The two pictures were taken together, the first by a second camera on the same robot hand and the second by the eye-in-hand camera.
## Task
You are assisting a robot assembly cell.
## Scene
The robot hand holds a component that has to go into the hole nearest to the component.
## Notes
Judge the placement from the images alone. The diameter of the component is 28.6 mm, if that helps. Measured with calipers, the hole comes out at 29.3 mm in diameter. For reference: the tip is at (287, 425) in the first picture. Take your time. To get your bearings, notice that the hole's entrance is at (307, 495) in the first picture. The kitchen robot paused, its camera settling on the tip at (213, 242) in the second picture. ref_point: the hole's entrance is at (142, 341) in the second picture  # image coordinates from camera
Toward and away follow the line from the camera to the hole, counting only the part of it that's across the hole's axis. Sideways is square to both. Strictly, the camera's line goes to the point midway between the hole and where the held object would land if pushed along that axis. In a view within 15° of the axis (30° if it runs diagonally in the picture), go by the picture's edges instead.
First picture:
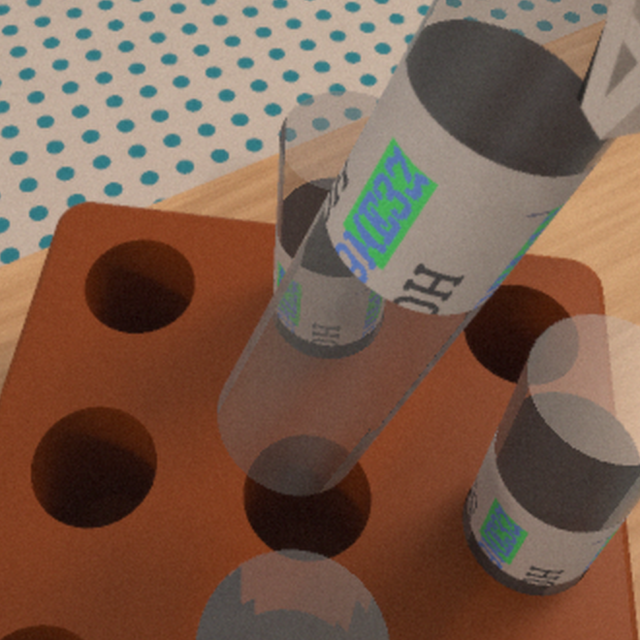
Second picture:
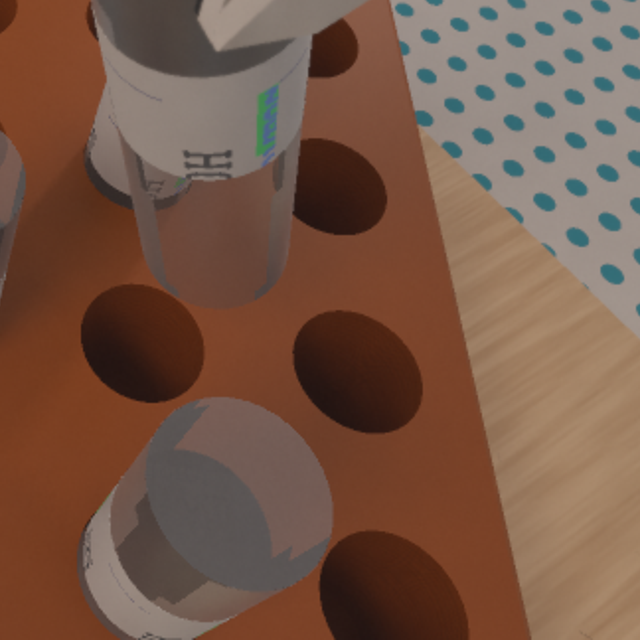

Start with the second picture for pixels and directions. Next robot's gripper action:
Swing the component's upper end 11° right and 13° farther from the camera, pivoting on its tip. Shift the component 2.6 mm left and 6.8 mm closer to the camera. Then guide it straight in.
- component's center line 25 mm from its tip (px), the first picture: (332, 358)
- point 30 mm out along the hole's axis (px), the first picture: (314, 438)
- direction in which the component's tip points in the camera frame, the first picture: [-0.29, 0.67, 0.68]
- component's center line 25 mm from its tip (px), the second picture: (210, 192)
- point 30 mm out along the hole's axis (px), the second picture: (171, 289)
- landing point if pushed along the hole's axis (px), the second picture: (164, 325)
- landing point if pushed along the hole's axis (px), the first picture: (280, 512)

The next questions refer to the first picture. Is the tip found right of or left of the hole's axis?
left

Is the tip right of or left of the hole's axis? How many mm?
5.6 mm left
